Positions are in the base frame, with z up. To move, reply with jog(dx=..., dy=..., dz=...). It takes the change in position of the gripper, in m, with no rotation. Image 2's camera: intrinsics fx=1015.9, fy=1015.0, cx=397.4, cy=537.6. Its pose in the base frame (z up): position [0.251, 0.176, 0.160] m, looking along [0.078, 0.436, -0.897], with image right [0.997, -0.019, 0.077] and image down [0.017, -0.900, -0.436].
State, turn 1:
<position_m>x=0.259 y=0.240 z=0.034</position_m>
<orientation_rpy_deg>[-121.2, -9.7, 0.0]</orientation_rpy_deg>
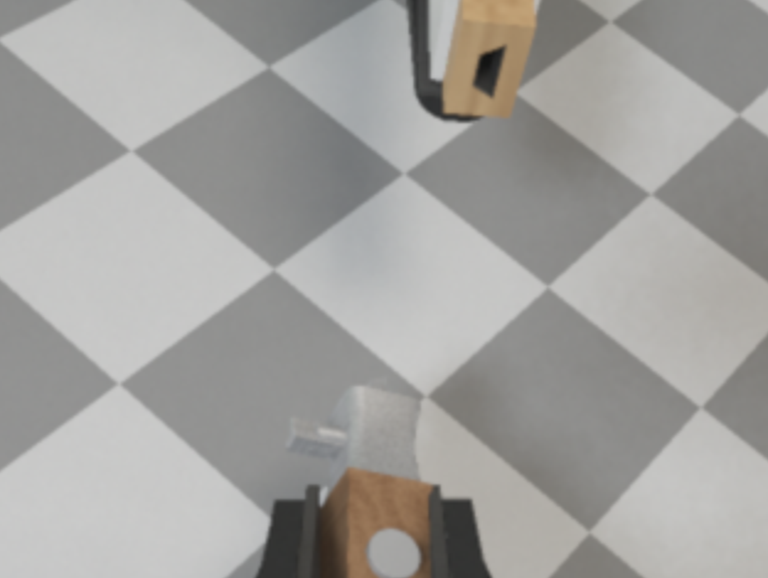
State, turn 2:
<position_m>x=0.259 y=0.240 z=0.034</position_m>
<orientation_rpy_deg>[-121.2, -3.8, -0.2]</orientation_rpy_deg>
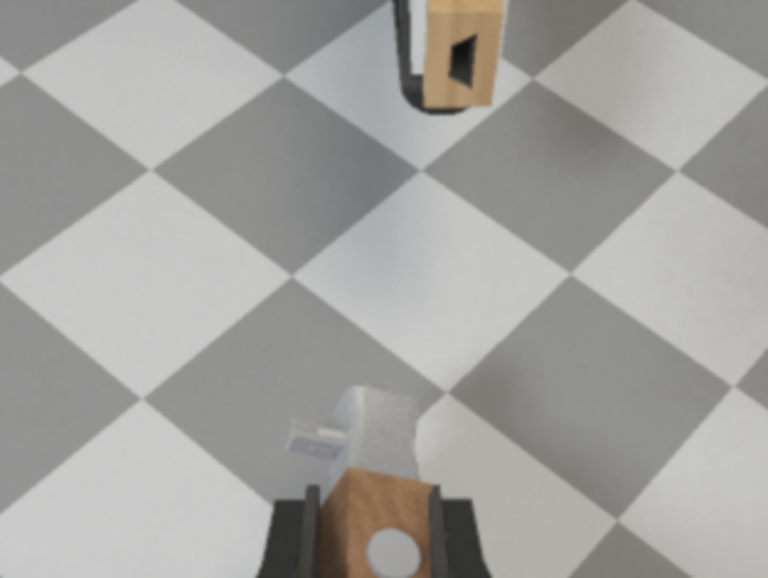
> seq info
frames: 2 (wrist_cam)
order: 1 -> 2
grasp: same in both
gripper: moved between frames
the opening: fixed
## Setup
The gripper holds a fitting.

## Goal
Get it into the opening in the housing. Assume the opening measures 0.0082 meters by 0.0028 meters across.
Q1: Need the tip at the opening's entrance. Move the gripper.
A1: jog(dx=0.010, dy=0.028, dz=0.034)
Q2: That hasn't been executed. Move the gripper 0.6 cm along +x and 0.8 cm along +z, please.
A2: jog(dx=0.006, dy=0.000, dz=0.008)
